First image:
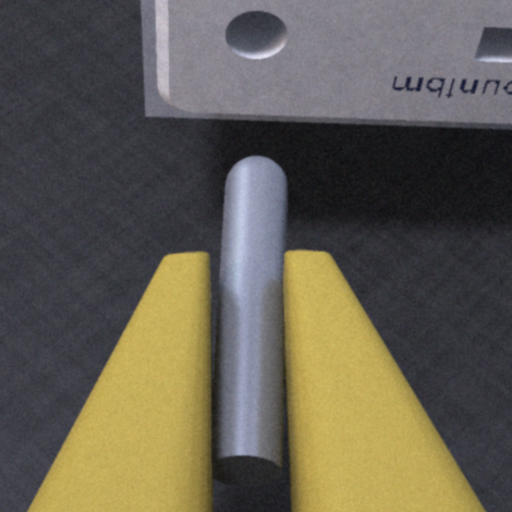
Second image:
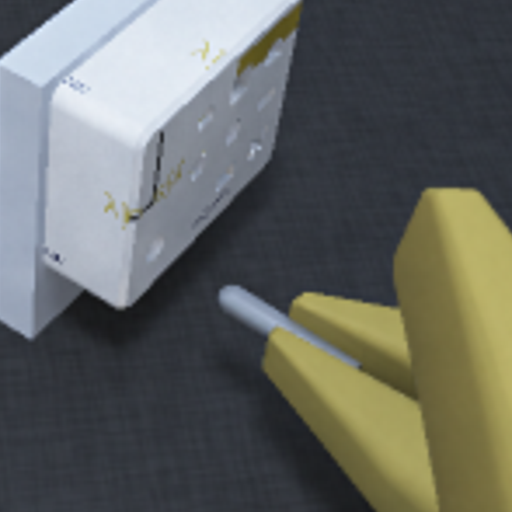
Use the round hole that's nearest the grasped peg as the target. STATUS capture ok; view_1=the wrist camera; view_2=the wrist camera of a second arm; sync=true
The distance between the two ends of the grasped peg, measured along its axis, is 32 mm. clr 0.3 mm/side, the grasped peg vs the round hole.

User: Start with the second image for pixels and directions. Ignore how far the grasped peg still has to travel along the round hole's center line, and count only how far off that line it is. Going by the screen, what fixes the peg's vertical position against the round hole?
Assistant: Bring it higher

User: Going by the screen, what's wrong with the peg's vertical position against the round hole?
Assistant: It's low

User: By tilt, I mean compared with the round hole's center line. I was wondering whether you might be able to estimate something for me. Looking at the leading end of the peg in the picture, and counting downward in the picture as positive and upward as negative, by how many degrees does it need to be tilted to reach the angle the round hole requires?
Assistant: +2°

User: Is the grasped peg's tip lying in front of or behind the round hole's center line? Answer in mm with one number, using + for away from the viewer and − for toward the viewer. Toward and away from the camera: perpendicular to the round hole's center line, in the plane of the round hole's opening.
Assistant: 1.3

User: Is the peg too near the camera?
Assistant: No
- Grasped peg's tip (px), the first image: [257, 164]
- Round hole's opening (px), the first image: [256, 35]
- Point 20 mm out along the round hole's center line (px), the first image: [257, 183]
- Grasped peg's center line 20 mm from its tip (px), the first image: [250, 340]
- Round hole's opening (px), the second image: [155, 248]
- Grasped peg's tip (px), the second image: [220, 292]
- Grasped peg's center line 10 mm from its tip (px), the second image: [261, 317]
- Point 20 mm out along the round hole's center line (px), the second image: [237, 296]
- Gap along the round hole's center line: 16.2 mm
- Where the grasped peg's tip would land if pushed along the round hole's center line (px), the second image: [154, 253]
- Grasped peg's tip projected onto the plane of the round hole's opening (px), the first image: [256, 46]

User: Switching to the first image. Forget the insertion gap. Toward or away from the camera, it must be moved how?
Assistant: Toward the camera
